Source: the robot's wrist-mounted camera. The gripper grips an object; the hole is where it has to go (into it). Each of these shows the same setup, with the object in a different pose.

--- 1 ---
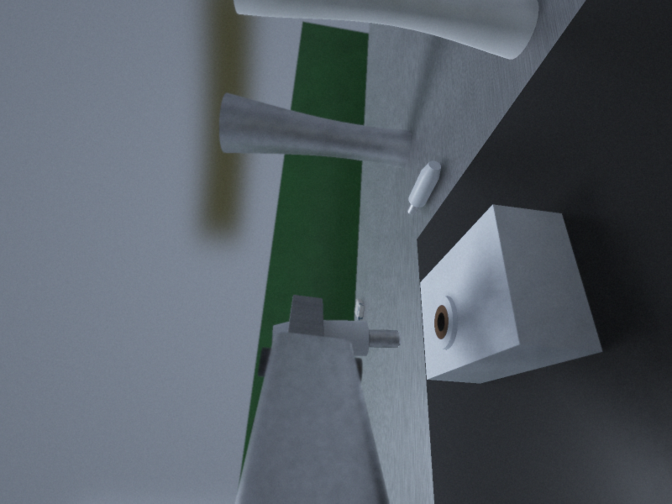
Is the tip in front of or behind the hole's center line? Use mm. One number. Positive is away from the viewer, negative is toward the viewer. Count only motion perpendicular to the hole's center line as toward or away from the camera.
4
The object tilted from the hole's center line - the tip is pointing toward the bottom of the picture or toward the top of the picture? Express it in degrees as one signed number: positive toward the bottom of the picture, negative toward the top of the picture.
-4

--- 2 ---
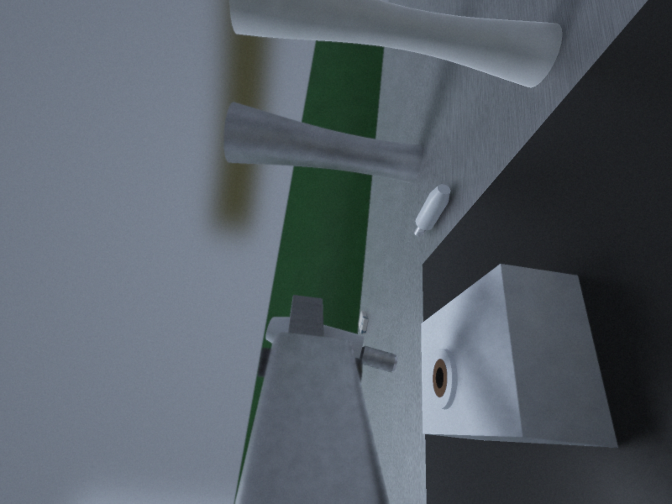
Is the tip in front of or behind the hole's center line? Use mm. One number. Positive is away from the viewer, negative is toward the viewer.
3
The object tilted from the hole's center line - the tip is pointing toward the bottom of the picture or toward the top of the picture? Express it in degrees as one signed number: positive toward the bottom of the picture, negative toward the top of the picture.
9

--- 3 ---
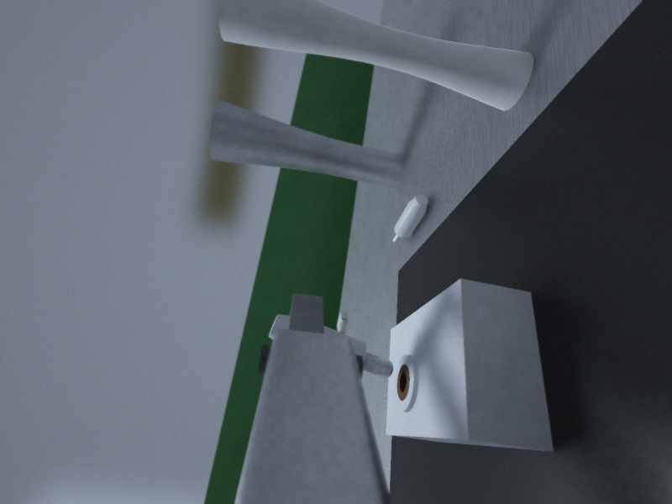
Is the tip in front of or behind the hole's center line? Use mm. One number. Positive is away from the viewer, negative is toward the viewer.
3
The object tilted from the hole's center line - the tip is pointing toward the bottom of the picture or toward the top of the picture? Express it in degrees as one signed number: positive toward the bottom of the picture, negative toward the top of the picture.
11

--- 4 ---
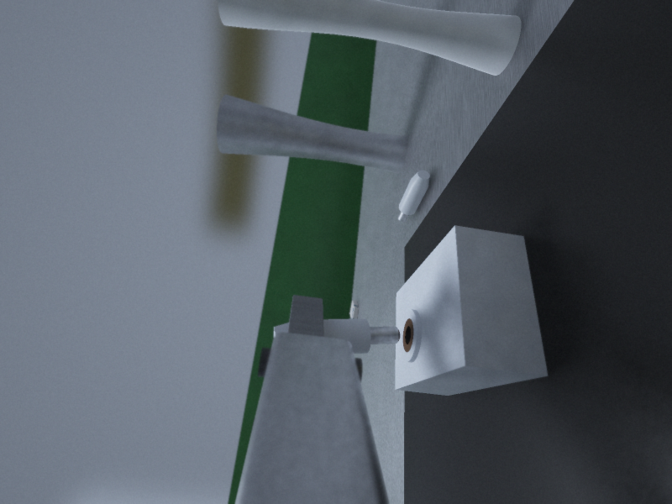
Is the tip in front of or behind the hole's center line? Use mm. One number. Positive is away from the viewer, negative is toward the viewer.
2
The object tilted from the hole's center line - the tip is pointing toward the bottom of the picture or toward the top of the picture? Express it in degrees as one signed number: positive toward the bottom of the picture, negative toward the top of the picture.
-8

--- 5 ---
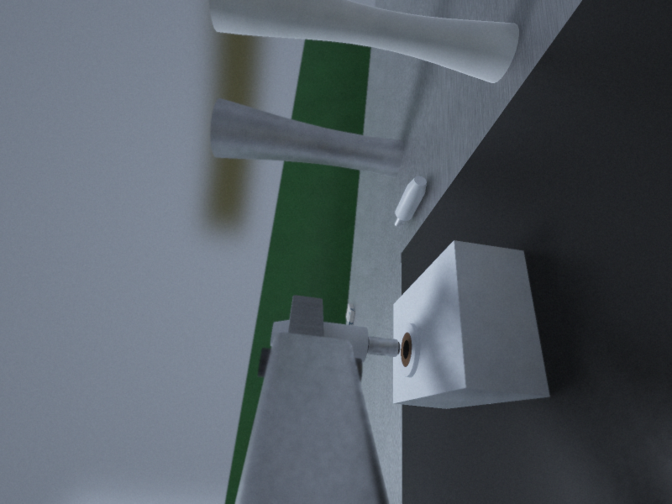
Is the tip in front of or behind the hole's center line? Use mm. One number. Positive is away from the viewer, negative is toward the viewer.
0
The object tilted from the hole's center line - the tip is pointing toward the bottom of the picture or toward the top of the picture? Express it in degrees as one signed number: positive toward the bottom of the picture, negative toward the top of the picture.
0

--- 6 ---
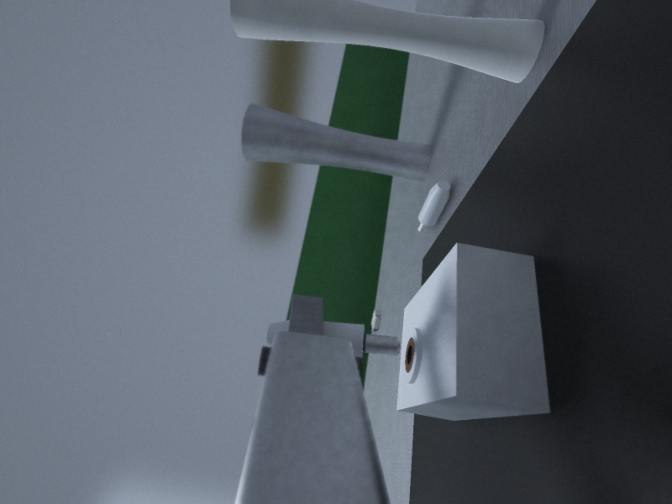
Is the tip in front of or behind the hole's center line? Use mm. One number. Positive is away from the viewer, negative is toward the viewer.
-4
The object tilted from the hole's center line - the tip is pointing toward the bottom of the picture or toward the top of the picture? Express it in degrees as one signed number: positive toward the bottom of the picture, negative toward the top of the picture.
-5

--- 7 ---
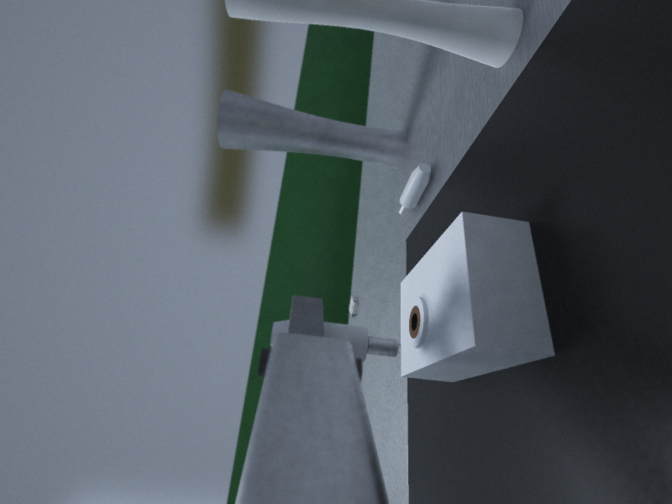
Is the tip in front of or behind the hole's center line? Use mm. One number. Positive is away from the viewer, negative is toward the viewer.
-2
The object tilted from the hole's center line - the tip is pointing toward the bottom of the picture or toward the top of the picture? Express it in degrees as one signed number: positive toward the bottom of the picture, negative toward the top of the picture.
0

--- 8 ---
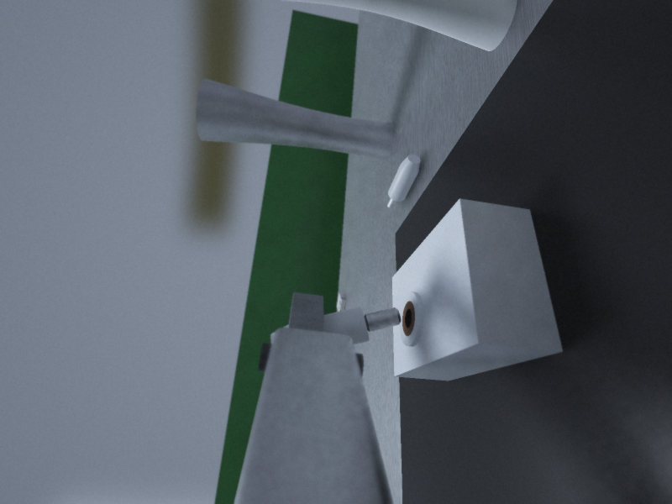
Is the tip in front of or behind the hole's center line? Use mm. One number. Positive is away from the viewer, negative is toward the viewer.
1
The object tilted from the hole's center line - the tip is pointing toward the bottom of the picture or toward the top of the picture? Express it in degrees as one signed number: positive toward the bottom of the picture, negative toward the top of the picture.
-19
